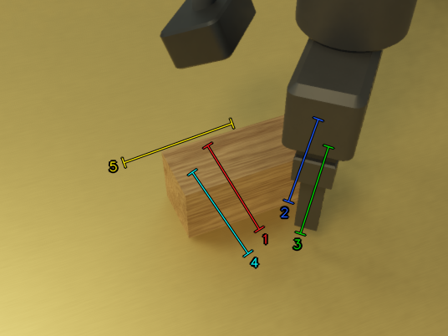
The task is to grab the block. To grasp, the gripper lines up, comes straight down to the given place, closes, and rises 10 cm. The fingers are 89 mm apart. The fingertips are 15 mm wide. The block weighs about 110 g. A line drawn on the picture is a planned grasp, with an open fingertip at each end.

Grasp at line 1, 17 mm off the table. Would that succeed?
Yes.
